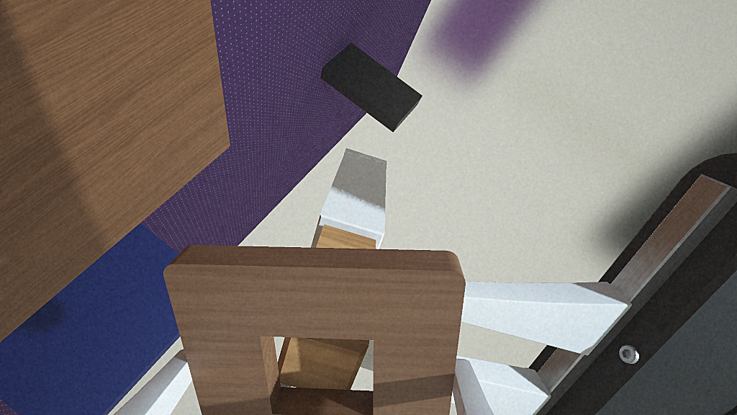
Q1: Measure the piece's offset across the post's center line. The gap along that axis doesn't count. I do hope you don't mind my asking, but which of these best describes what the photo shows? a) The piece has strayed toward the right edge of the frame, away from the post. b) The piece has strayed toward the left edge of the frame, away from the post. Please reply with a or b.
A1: a

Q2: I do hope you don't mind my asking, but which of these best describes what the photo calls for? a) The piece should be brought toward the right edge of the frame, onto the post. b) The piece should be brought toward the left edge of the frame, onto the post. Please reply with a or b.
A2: b

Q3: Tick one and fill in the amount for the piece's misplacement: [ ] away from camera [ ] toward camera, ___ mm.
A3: Toward camera, 4.8 mm

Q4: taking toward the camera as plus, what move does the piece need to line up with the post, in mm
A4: -4.8 mm

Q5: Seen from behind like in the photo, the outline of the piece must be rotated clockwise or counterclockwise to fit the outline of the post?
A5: clockwise

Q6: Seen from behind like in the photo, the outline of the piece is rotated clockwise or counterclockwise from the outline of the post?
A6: counterclockwise

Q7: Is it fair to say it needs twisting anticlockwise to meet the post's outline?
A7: No
